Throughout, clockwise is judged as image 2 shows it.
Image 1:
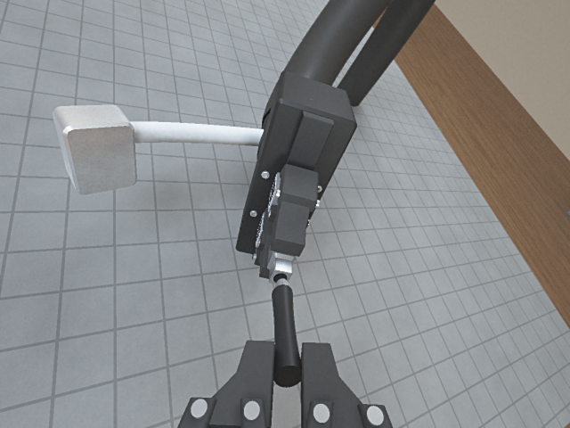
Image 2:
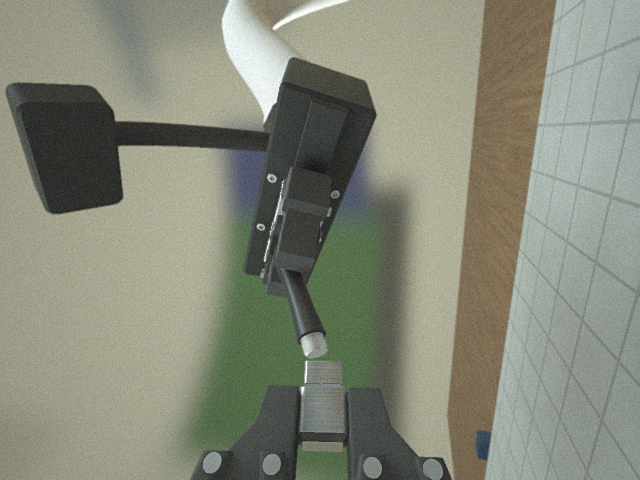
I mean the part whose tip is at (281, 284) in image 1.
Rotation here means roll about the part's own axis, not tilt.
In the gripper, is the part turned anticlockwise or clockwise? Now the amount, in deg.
15 degrees anticlockwise

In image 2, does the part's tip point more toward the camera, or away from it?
toward

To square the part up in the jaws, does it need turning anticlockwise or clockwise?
clockwise
